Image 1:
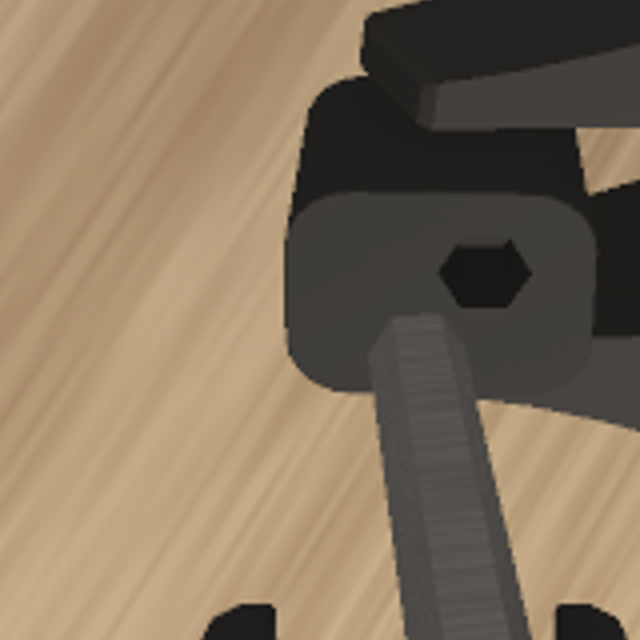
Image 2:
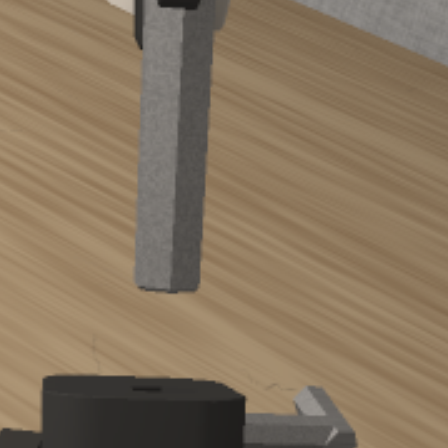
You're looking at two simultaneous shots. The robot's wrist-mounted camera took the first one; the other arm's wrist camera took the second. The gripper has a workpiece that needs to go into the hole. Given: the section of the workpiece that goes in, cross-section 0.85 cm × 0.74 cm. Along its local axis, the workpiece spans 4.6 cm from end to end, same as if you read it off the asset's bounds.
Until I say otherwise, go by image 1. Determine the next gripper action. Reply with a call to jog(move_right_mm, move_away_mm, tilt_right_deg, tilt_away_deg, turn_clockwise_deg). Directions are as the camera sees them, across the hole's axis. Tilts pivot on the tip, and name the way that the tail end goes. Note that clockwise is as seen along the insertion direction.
jog(6.4, 0.4, -8, 0, 1)
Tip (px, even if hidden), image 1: (415, 347)
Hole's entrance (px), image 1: (484, 273)
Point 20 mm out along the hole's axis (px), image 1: (491, 418)
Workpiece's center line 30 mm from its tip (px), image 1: (467, 629)
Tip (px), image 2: (166, 289)
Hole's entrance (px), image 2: (165, 389)
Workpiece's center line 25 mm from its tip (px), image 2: (176, 60)
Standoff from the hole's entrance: 11 mm
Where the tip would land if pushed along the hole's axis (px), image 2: (162, 385)
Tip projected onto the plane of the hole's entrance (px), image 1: (417, 270)
